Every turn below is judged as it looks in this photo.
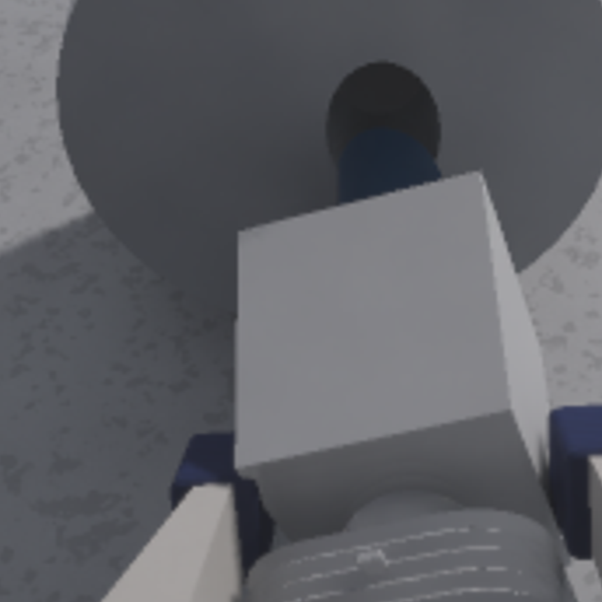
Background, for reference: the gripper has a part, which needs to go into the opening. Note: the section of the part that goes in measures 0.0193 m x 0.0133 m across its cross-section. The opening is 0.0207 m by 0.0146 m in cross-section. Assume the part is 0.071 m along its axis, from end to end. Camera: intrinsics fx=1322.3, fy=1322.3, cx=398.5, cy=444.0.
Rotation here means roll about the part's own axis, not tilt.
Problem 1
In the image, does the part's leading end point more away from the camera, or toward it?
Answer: away
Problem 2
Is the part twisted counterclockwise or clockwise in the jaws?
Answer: counterclockwise
